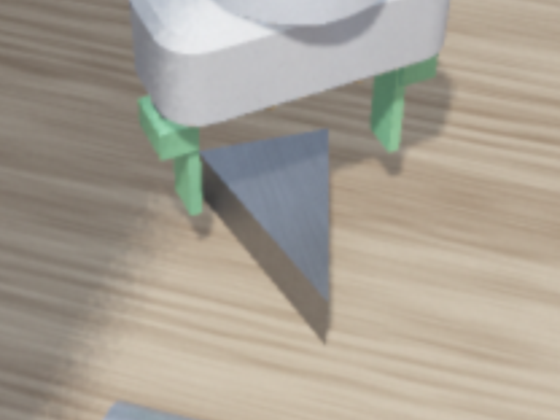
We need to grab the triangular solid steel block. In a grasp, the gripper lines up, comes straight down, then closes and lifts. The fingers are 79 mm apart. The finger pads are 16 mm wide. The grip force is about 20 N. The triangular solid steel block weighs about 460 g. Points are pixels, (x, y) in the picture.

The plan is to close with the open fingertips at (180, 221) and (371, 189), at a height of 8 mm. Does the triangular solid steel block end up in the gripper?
Yes.
